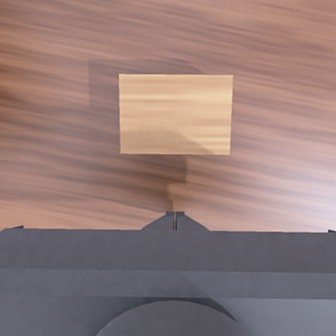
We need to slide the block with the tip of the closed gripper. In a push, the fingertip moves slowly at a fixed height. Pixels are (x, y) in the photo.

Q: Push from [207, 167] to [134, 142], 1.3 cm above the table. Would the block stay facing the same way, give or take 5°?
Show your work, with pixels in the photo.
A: In the photo, it goes mostly left.
The center of mass is at [175, 115].
The push's line passes below the center of mass.
Pushing left, below the center of mass, turns it clockwise.
Answer: No.
